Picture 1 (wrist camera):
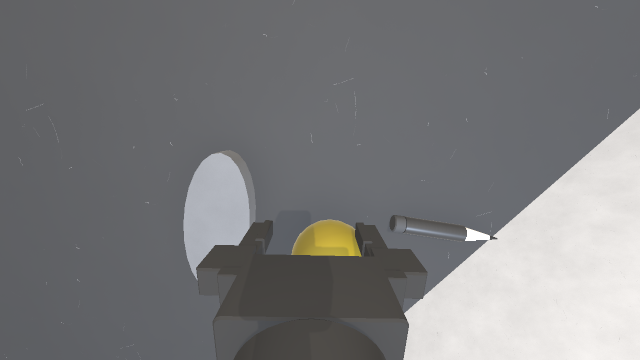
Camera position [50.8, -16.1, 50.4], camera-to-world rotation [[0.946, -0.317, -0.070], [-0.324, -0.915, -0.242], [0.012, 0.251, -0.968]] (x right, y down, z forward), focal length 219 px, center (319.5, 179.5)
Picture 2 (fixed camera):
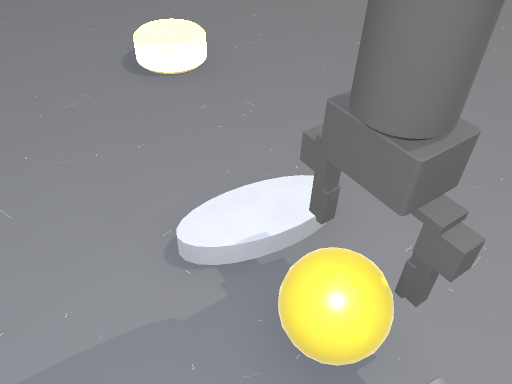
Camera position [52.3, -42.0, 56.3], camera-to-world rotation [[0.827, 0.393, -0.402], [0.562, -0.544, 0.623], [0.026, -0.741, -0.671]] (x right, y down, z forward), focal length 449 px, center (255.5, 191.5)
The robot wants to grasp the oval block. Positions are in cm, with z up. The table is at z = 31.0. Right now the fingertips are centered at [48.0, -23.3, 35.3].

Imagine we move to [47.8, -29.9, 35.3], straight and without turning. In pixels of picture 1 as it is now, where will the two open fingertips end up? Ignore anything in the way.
[300, 298] and [375, 299]

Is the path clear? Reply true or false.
false
